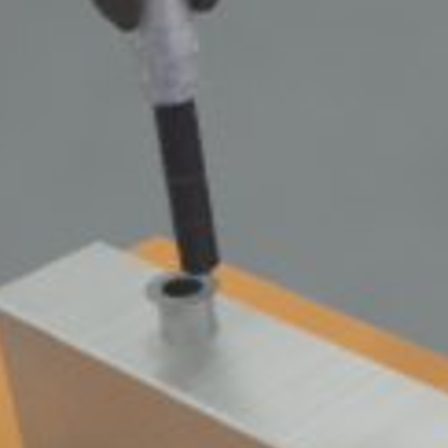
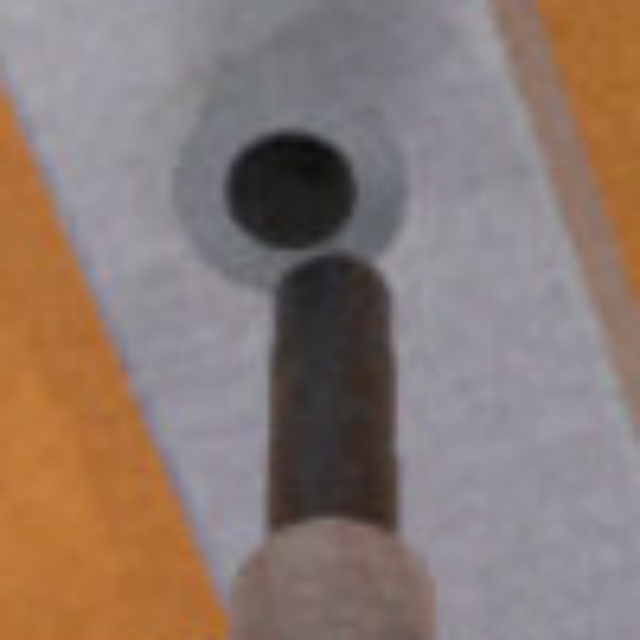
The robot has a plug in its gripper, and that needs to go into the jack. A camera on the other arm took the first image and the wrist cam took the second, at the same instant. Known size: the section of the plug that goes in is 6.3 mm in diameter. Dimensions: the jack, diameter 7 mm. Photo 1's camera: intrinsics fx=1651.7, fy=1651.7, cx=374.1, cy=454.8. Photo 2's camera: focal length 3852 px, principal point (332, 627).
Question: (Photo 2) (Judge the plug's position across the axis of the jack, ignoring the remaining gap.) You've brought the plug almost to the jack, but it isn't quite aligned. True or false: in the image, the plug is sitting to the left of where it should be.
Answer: False
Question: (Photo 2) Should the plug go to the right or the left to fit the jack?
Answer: It should go to the left.
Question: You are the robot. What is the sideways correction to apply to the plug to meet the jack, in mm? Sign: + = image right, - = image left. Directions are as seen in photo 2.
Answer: -2 mm
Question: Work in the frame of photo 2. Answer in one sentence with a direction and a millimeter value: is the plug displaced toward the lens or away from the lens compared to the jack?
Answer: It is displaced 4 mm away from the lens.
